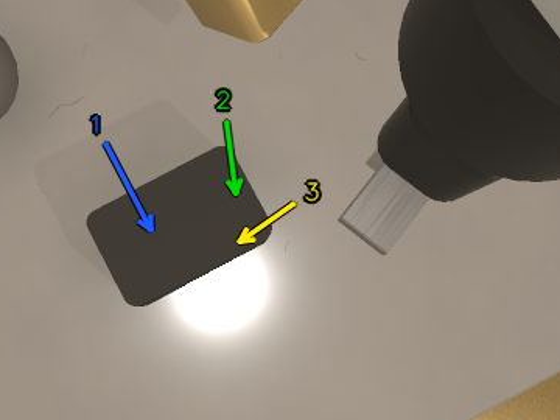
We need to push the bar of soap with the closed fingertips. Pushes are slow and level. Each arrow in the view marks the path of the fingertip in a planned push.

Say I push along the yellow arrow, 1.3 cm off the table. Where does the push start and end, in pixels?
From [293, 203] to [239, 241]

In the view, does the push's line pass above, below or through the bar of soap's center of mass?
Below it

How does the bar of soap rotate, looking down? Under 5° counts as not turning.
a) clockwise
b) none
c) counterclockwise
a
